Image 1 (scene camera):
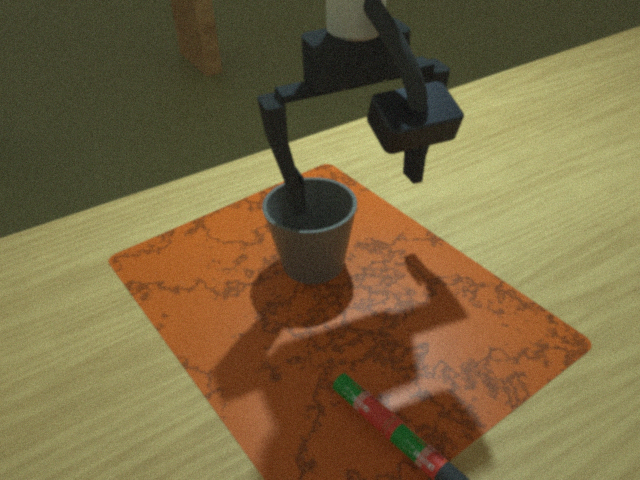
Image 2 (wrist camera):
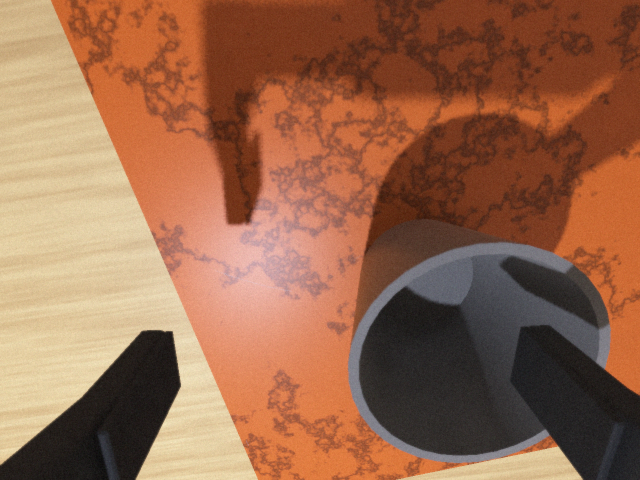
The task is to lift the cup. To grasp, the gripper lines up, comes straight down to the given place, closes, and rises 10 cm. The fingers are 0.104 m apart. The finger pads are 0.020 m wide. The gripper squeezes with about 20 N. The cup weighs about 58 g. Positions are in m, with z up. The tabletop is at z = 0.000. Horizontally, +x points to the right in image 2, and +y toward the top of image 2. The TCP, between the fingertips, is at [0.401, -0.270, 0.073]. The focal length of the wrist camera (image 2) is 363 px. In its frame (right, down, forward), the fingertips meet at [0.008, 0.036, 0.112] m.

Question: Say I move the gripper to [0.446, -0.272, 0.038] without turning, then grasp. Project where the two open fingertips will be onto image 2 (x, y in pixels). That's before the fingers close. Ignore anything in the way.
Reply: [321, 306] and [577, 303]

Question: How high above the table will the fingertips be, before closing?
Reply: 0.038 m

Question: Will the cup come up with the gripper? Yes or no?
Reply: Yes
